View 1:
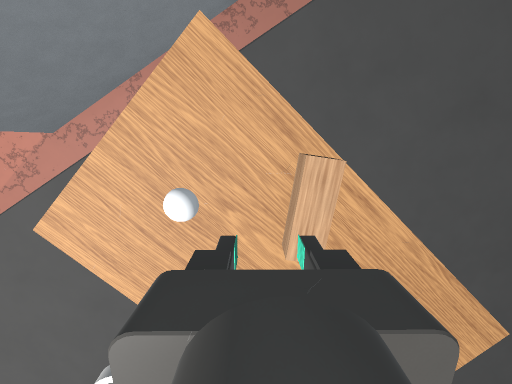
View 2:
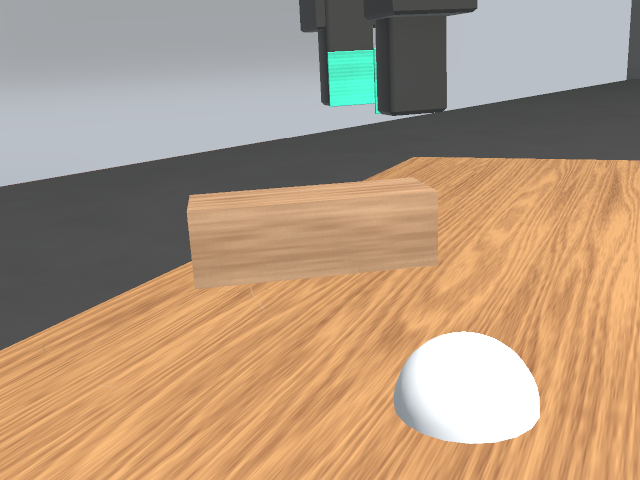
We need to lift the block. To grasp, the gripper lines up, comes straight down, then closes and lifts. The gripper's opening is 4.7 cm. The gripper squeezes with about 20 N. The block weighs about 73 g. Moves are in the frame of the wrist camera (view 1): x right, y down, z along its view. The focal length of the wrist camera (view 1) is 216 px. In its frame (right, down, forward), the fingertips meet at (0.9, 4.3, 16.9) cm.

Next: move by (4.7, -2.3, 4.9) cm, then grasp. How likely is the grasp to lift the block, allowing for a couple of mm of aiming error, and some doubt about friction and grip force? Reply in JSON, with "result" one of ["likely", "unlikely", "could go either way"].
{"result": "likely"}

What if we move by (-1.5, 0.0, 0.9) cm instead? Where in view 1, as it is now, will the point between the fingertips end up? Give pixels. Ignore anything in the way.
(248, 243)

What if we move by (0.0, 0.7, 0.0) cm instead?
(267, 255)
